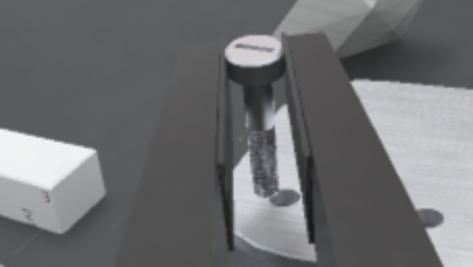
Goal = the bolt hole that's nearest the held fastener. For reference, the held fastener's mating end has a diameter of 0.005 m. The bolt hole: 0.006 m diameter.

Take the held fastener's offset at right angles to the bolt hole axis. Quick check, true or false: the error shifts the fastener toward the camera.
True

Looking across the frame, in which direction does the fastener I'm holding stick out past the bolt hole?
To the left.

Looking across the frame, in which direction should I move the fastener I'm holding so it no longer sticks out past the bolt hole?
To the right.

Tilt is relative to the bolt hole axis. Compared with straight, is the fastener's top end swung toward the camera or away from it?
The top end is swung toward the camera.
